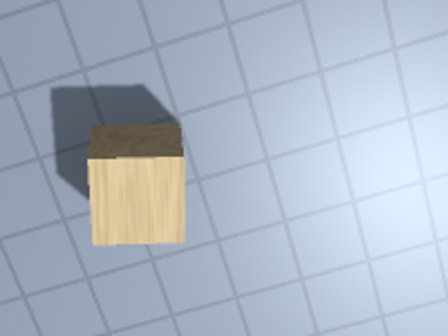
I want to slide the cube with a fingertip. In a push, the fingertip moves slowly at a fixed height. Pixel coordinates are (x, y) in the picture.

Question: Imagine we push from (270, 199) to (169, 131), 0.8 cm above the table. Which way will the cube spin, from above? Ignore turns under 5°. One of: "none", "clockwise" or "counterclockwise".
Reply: counterclockwise
